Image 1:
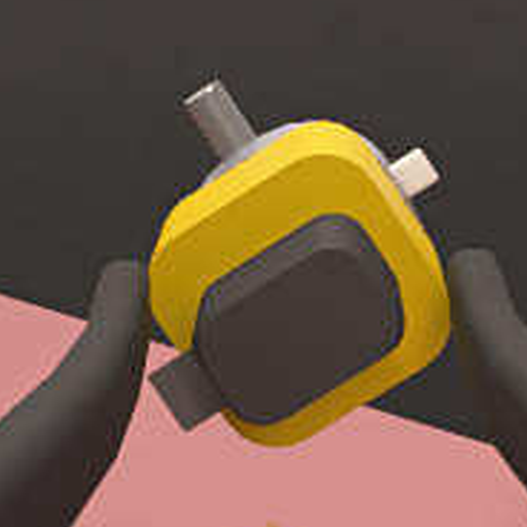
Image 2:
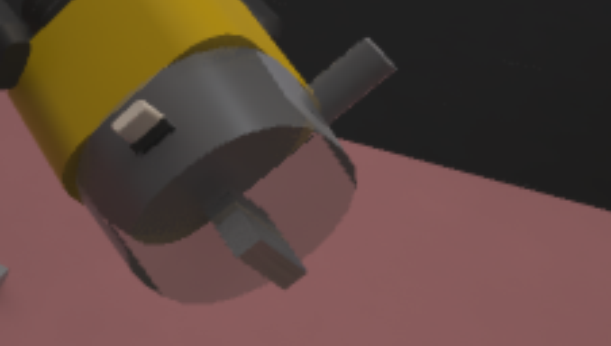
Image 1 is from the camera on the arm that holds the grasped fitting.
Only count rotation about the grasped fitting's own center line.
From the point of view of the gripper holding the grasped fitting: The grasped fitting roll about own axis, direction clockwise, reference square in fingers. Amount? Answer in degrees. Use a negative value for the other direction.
-31
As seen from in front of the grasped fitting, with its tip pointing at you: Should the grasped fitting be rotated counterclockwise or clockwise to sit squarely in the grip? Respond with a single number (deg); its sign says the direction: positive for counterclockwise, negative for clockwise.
31
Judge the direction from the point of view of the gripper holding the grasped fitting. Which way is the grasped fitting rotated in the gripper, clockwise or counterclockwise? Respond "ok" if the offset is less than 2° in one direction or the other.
counterclockwise
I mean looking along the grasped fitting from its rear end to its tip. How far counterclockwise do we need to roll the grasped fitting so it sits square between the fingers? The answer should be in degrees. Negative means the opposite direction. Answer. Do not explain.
-31
